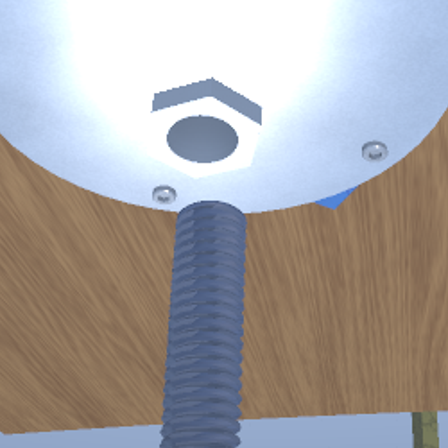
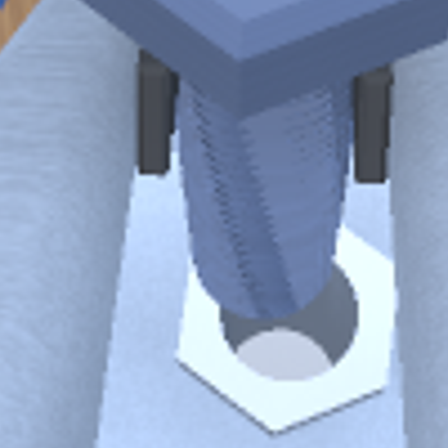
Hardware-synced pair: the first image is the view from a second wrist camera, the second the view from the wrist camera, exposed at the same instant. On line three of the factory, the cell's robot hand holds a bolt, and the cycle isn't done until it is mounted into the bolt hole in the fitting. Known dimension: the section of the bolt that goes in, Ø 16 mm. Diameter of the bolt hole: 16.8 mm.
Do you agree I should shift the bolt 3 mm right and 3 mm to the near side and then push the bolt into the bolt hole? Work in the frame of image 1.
Not yet. That move goes the wrong way. Tilt the bolt's rear end 3 degrees to the near side, pivoting on its tip. Move the bolt 3 mm left and 3 mm to the near side. Then guide it straight in.
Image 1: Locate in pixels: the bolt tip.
[211, 219]
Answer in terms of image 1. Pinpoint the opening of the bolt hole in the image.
[202, 139]
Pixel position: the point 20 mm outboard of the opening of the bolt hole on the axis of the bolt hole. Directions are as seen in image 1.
[196, 204]
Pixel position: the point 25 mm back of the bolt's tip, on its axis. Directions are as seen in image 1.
[206, 318]
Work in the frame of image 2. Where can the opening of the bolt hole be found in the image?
[289, 313]
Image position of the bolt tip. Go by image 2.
[263, 252]
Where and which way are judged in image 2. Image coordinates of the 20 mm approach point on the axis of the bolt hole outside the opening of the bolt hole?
[293, 281]
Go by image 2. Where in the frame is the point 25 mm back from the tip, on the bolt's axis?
[264, 188]
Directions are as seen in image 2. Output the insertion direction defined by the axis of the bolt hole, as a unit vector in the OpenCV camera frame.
[-0.08, 0.37, 0.93]
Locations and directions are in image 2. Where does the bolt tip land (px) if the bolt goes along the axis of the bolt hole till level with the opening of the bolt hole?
[261, 289]
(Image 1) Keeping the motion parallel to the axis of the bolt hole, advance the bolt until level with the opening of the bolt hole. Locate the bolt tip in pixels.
[216, 148]
